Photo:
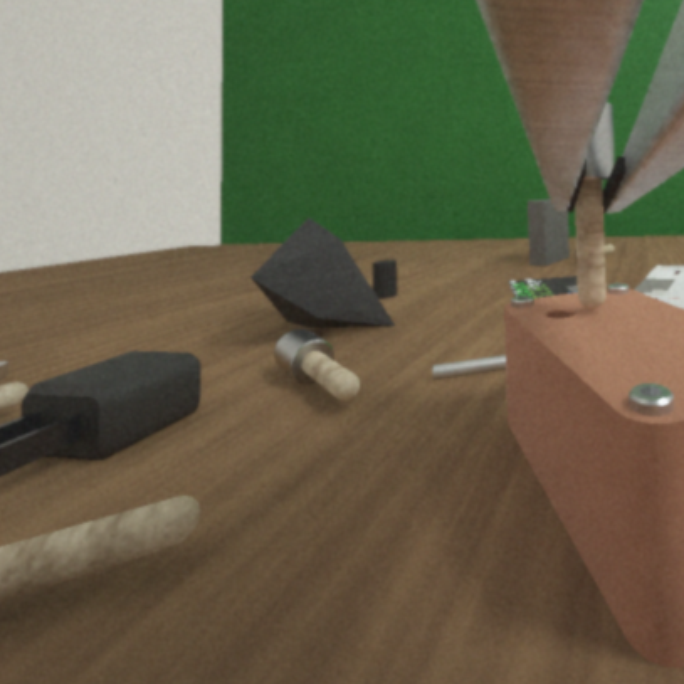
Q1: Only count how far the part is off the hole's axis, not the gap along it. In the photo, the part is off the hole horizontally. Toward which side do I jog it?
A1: The left side

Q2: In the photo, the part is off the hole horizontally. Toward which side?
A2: The right side

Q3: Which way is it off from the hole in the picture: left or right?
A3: Right
